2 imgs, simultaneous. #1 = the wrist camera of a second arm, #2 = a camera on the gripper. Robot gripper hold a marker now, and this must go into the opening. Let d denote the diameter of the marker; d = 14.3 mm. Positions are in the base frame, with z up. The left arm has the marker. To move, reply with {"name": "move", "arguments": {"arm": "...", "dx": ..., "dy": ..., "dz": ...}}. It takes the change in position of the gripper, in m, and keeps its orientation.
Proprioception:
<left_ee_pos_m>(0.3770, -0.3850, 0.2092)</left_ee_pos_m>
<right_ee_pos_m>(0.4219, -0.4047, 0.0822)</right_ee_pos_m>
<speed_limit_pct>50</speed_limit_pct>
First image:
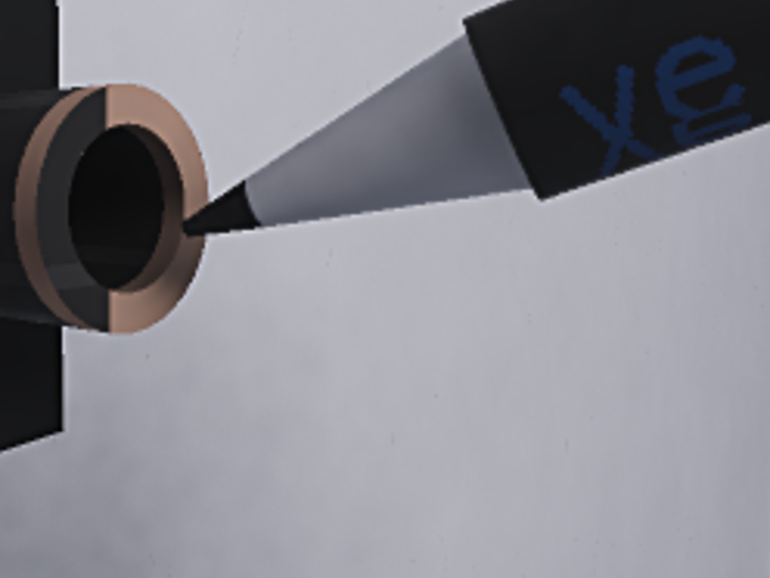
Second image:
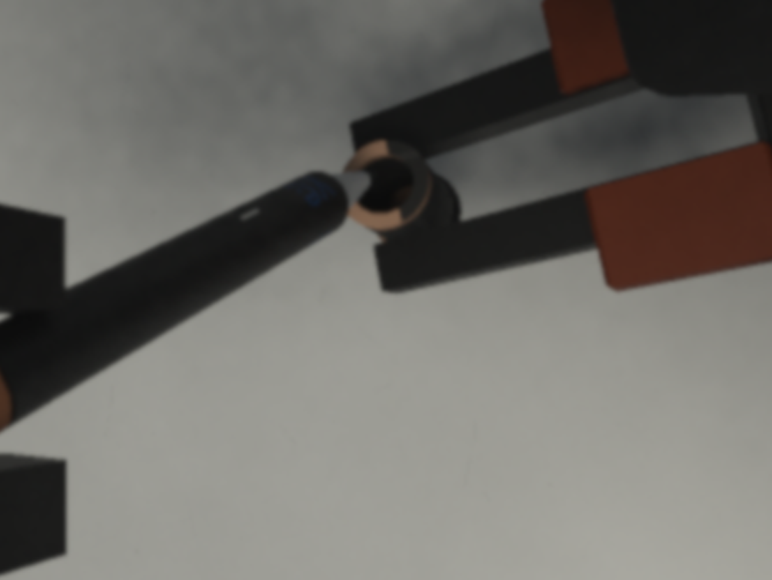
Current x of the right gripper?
0.4219
